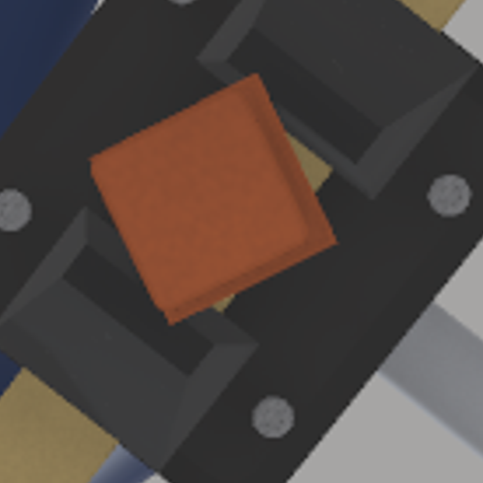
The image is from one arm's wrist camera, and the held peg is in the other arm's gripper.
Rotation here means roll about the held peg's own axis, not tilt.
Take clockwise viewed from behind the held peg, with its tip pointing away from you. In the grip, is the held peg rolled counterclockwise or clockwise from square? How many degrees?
Counterclockwise, 26°
